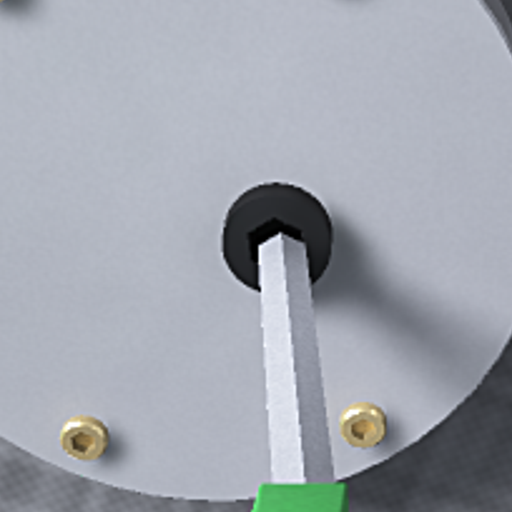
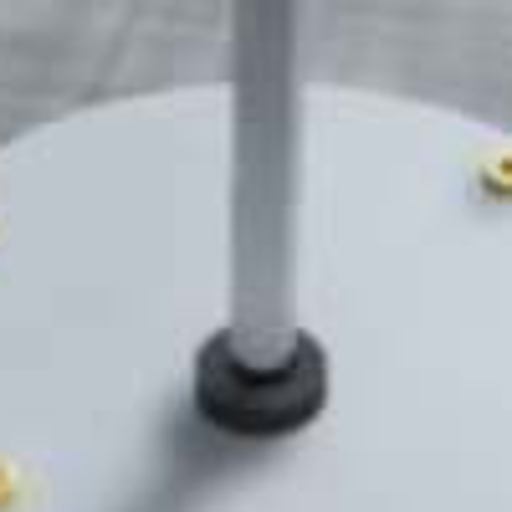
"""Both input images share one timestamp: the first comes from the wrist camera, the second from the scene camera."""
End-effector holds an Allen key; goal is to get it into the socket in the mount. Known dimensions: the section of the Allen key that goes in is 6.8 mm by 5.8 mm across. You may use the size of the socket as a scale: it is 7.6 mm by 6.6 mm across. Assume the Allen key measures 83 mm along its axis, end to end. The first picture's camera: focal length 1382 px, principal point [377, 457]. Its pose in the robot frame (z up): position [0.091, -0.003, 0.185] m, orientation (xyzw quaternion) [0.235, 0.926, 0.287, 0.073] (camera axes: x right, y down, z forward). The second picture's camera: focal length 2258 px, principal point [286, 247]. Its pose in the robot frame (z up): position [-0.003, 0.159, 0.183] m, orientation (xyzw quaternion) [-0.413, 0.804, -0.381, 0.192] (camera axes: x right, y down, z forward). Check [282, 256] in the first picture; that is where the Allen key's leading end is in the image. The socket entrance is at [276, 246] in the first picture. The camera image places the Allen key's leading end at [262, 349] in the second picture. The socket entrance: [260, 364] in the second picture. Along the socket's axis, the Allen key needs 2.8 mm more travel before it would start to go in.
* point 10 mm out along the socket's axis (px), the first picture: [271, 282]
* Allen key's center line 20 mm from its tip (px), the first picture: [289, 331]
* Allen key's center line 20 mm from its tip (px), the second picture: [265, 210]
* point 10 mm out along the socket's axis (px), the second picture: [260, 291]
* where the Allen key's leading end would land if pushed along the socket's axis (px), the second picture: [262, 369]
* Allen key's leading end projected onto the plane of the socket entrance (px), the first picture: [283, 246]
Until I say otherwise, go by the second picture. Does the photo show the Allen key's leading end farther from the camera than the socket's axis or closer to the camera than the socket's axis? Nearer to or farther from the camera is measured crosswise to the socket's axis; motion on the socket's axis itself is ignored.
closer
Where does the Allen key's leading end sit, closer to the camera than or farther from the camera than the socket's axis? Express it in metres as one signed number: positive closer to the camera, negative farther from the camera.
+0.0008
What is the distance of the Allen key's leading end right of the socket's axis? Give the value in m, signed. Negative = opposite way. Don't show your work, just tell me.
+0.0001
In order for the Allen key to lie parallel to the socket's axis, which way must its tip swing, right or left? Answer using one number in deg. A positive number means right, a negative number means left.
+1
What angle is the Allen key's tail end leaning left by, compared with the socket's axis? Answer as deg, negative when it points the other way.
-1
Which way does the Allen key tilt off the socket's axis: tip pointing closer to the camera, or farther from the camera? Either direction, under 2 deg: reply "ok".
farther
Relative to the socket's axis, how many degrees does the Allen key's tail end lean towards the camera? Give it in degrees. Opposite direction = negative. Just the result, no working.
+5
